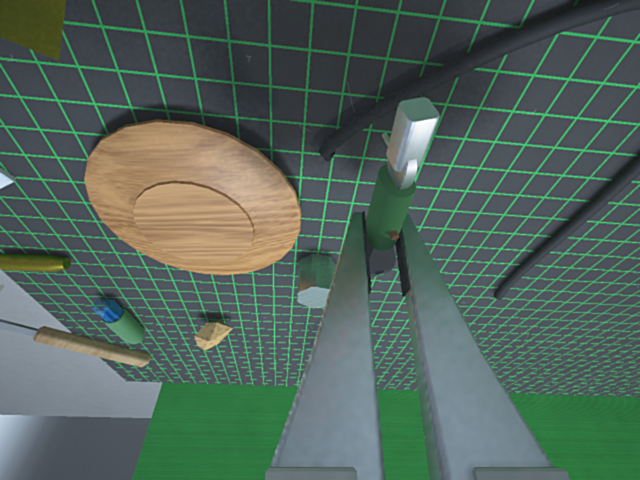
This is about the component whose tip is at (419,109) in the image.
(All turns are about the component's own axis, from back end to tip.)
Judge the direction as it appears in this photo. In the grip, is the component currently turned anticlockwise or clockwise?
anticlockwise
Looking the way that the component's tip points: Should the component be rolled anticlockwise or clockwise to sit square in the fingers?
anticlockwise
